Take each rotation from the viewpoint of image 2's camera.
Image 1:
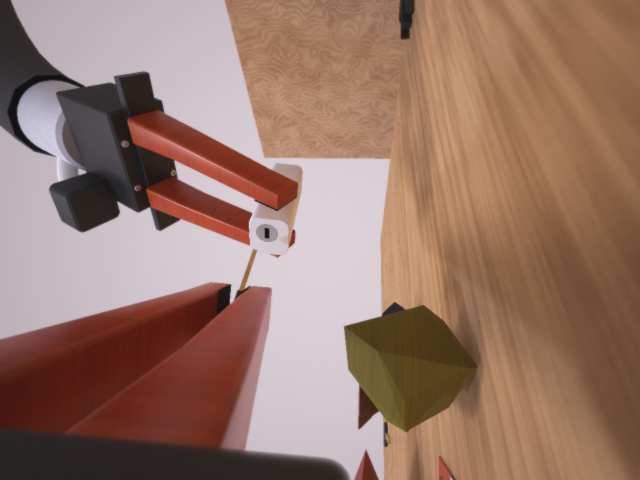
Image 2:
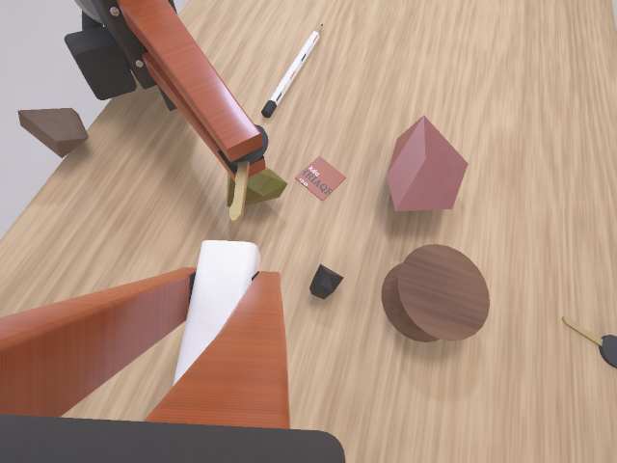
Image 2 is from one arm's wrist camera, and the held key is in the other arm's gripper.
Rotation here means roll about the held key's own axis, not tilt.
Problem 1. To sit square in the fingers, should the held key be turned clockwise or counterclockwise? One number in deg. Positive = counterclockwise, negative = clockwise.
-18
